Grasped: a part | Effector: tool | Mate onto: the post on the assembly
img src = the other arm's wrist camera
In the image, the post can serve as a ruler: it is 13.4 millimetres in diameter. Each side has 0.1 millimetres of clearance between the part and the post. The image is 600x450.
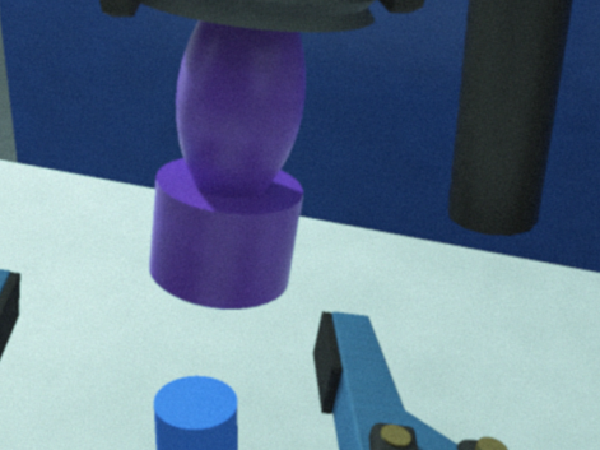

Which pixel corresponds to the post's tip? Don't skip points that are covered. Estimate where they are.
(195, 401)

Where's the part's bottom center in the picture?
(218, 273)

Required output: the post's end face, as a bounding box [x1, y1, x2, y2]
[153, 375, 237, 429]

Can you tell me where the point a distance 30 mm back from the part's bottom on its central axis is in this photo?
(242, 78)

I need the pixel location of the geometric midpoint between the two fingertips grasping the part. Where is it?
(259, 6)

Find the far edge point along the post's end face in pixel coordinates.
(195, 375)

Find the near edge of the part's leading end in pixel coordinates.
(220, 310)

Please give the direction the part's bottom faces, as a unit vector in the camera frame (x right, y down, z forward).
[-0.10, 0.91, 0.40]

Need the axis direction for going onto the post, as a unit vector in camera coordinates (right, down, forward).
[0.02, 0.91, 0.40]

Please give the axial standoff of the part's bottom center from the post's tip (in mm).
21.9 mm

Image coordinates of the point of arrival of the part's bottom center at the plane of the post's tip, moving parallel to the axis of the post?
(220, 393)

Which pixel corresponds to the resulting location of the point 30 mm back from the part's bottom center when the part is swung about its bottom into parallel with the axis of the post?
(215, 78)

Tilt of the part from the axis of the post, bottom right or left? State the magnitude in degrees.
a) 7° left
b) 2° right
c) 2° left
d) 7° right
a

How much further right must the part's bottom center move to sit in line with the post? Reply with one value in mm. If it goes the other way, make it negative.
-3.9

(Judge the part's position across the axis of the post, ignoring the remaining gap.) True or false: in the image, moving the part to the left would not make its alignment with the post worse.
True

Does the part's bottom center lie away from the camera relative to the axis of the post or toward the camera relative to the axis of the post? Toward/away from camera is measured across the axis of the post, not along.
away
